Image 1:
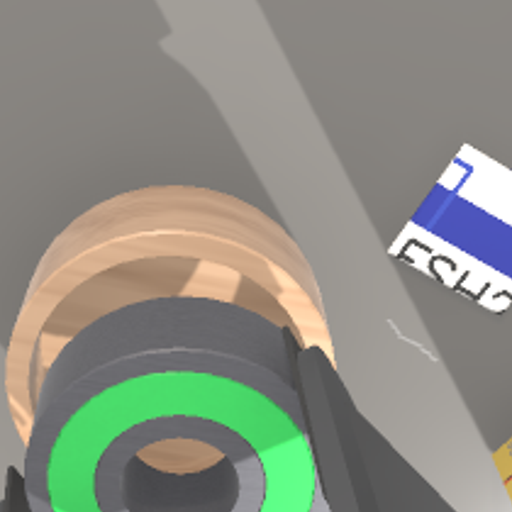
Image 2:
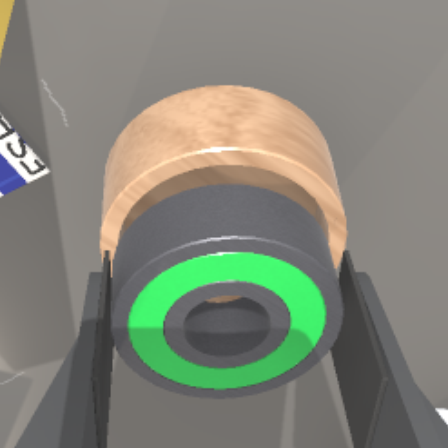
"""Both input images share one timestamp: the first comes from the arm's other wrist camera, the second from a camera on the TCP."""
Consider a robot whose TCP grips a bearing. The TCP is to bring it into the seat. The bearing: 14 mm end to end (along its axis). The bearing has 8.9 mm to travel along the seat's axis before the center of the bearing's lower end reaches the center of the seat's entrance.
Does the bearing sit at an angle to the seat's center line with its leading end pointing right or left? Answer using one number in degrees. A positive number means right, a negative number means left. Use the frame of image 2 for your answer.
-1.4

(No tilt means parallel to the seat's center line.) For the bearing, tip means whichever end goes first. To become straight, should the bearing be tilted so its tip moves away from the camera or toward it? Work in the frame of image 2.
It should be tilted so its tip moves toward the camera.

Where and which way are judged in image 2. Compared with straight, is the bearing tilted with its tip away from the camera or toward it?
It's tilted with its tip away from the camera.

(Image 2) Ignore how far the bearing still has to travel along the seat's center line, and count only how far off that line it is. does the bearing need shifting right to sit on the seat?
yes

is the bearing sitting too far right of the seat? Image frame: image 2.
no

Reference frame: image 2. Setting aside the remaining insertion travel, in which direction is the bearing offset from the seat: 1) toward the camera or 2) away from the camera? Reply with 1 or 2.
1

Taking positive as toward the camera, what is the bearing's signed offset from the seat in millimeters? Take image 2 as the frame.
+2.4 mm
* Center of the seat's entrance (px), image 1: [168, 390]
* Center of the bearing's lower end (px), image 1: [180, 428]
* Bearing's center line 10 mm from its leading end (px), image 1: [179, 468]
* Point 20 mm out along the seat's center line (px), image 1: [164, 460]
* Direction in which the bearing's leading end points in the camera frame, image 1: [0.07, -0.59, 0.80]
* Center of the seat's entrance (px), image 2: [222, 249]
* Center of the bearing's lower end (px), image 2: [220, 273]
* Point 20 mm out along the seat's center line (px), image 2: [228, 324]
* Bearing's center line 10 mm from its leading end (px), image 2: [224, 309]
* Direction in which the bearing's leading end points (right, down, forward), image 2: [-0.02, -0.72, 0.69]
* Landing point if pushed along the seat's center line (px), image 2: [218, 241]
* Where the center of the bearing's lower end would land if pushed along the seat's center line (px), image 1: [181, 399]
